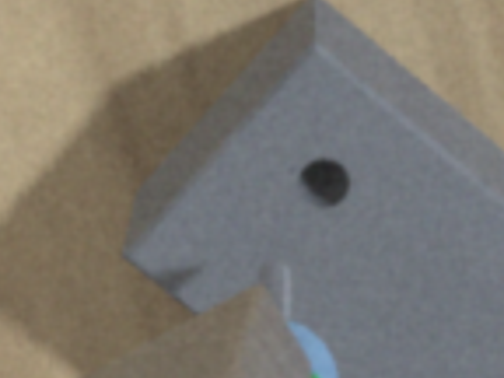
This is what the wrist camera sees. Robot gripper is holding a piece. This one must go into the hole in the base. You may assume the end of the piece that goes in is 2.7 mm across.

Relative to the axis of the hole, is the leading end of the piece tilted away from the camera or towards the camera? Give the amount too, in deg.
0°

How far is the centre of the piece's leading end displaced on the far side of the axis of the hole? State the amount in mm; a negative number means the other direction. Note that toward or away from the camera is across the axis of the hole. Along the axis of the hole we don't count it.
5

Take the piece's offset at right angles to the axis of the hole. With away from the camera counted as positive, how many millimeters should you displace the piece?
-5 mm

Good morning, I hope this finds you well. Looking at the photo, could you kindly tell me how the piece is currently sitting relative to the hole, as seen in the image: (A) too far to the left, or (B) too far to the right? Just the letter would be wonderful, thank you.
A

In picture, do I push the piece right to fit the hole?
Yes
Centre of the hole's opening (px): [324, 183]
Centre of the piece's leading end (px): [274, 259]
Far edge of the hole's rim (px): [323, 208]
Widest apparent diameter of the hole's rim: 52 px
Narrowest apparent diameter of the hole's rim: 49 px
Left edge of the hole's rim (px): [297, 182]
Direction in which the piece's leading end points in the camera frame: [0.01, -0.27, 0.96]
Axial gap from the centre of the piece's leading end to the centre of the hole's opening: 7 mm
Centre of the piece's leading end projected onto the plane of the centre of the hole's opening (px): [276, 234]
